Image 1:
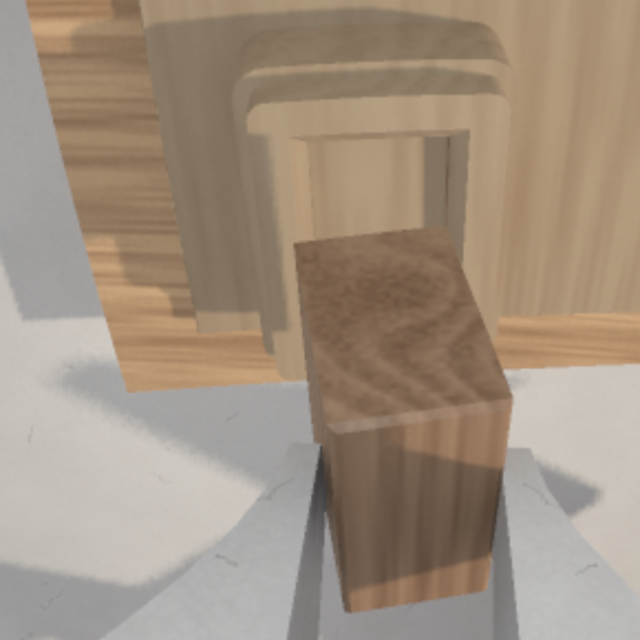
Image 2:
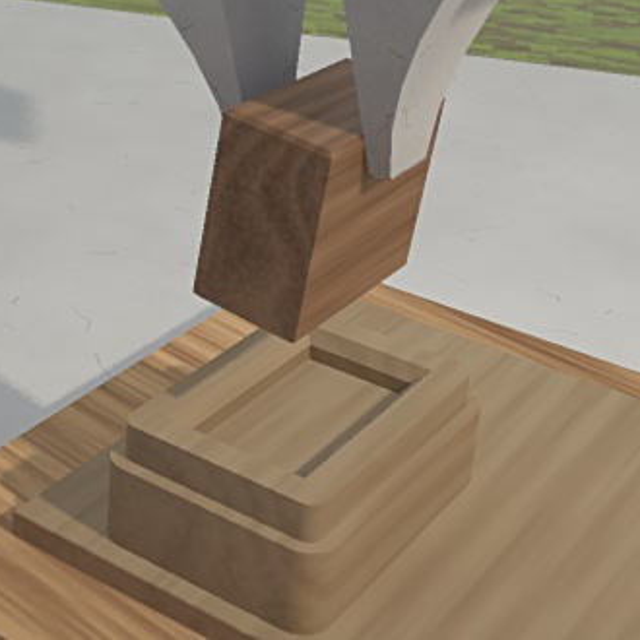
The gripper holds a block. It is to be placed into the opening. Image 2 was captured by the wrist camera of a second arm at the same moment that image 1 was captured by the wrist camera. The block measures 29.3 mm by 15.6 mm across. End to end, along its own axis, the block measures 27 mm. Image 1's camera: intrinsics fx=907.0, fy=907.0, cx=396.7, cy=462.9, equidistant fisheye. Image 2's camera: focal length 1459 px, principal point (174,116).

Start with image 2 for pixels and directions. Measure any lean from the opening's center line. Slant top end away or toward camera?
away
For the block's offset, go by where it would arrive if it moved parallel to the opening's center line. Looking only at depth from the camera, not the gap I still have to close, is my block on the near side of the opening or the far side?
It's on the far side.
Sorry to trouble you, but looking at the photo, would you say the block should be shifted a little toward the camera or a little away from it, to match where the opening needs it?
toward
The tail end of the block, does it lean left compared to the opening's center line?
No
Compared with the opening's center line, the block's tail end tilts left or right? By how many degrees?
Right, 5.6 degrees
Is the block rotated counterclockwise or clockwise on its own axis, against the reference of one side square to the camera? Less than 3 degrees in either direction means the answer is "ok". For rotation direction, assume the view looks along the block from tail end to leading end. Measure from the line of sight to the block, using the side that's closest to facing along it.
Clockwise
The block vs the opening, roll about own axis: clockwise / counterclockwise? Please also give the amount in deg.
0.0 degrees
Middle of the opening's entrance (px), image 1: (381,251)
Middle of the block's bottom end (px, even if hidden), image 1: (371,336)
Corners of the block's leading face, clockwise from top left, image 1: (299,243), (437,227), (430,413), (317,429)
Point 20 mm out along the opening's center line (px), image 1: (393,359)
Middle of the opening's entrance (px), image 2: (305,393)
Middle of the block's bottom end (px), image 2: (302,282)
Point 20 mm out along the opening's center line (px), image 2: (318,261)
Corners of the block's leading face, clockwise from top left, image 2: (198,296), (312,228), (398,268), (291,343)
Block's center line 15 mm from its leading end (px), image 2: (322,182)
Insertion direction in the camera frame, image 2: [-0.05, 0.94, 0.35]
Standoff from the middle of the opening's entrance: 16 mm
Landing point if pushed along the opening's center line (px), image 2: (293,387)
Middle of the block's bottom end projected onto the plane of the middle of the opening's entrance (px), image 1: (364,251)
